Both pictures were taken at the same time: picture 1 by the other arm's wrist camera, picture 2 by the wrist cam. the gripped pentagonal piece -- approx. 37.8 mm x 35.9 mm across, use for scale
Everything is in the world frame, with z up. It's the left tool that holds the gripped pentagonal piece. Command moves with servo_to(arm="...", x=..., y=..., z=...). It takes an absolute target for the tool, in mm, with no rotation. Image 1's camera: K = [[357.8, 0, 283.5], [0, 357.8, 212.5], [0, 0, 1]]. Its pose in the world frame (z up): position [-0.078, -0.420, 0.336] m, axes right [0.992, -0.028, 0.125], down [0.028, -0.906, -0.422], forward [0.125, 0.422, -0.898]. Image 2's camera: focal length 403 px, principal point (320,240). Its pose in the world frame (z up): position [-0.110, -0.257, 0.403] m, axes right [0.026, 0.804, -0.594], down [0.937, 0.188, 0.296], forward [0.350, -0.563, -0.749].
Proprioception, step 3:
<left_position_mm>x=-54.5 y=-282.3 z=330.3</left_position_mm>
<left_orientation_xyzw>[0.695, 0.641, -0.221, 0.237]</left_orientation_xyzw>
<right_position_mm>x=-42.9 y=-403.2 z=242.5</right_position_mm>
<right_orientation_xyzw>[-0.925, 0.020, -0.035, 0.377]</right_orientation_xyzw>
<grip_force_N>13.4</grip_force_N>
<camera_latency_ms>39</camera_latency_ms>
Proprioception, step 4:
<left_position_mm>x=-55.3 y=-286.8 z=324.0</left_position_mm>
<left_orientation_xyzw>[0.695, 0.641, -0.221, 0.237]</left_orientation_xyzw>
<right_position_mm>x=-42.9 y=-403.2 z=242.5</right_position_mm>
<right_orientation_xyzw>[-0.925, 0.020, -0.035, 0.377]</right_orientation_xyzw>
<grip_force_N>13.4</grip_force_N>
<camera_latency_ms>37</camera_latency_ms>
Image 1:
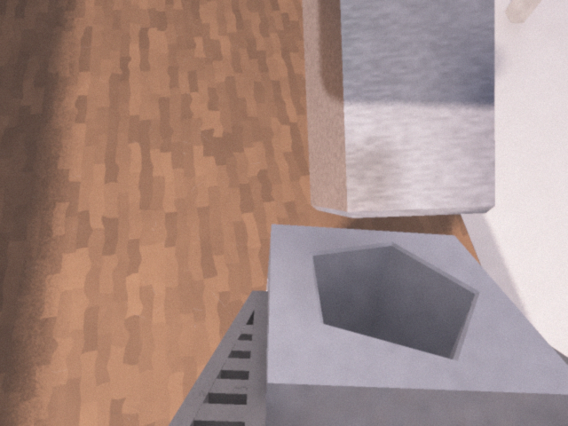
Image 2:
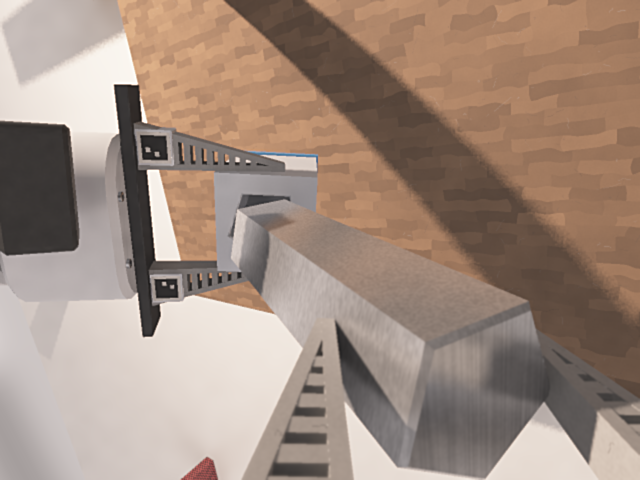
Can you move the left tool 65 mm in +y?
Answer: servo_to(arm="left", x=-55.3, y=-221.8, z=324.0)
